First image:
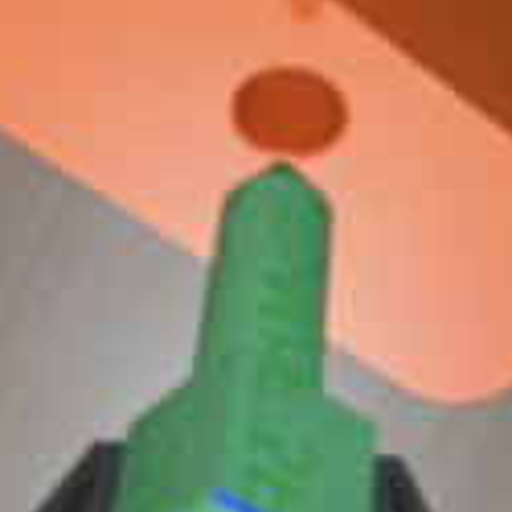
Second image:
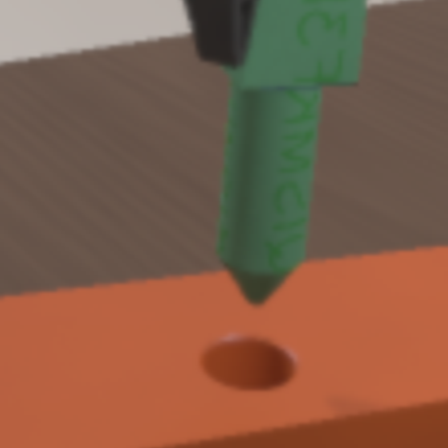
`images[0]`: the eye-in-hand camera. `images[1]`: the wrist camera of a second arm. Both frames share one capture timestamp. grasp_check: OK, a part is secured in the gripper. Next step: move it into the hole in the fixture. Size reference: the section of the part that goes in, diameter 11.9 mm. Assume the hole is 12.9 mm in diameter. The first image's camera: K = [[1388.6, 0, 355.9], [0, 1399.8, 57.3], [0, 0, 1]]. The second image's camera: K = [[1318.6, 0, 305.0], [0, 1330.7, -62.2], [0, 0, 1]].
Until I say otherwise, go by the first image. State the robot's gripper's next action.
It's lined up and straight, so guide it straight in.
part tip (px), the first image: (282, 168)
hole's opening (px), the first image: (289, 114)
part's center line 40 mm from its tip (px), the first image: (244, 487)
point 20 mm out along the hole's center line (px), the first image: (274, 240)
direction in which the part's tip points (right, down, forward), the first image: [0.04, -0.60, 0.80]
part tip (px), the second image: (256, 300)
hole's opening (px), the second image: (249, 361)
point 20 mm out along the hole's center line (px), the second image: (262, 227)
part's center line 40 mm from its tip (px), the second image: (282, 16)
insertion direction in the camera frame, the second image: [-0.10, 0.97, 0.24]
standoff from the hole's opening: 9.3 mm
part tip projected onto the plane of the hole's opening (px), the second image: (250, 362)
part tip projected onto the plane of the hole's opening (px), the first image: (289, 113)
